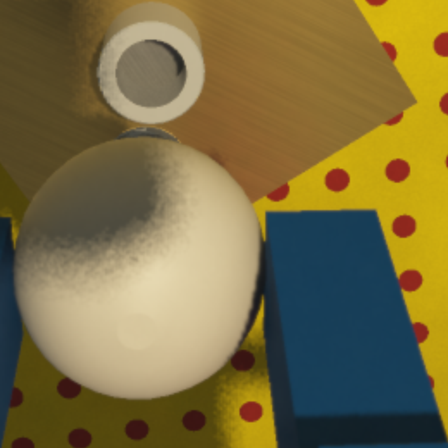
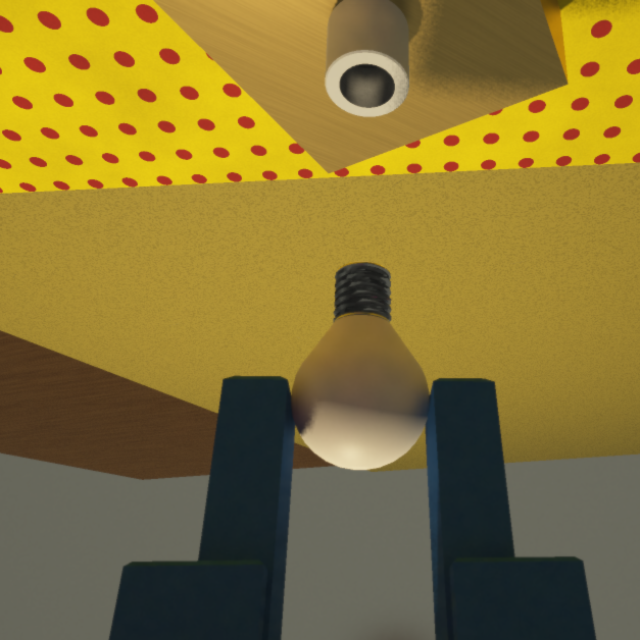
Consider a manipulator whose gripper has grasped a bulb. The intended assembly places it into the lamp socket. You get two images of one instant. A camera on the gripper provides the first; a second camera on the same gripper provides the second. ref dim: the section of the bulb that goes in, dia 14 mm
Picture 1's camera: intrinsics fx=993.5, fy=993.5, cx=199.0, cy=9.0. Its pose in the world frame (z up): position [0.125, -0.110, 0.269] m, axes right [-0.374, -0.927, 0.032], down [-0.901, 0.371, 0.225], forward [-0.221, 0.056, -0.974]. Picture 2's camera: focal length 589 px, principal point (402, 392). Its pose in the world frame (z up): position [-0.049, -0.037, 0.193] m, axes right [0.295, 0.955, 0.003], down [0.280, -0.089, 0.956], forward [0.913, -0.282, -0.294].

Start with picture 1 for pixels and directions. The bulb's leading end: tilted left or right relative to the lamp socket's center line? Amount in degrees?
0°
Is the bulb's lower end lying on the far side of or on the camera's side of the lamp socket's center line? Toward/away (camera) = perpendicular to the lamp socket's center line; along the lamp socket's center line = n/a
Camera's side
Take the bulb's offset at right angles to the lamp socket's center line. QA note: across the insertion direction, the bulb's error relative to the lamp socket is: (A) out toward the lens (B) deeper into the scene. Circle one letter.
A
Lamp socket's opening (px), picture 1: (151, 73)
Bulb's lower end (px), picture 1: (146, 165)
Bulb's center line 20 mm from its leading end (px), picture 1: (143, 221)
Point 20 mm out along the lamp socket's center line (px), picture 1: (149, 104)
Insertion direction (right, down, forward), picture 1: [-0.03, -0.23, 0.97]
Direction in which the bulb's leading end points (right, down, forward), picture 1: [-0.03, -0.23, 0.97]
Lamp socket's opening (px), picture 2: (367, 86)
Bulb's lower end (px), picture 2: (363, 274)
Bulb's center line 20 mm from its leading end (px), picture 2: (361, 350)
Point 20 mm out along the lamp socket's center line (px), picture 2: (366, 148)
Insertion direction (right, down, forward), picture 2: [0.00, -0.96, 0.29]
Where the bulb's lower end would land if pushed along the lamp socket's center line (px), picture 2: (366, 91)
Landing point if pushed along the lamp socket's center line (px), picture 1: (151, 66)
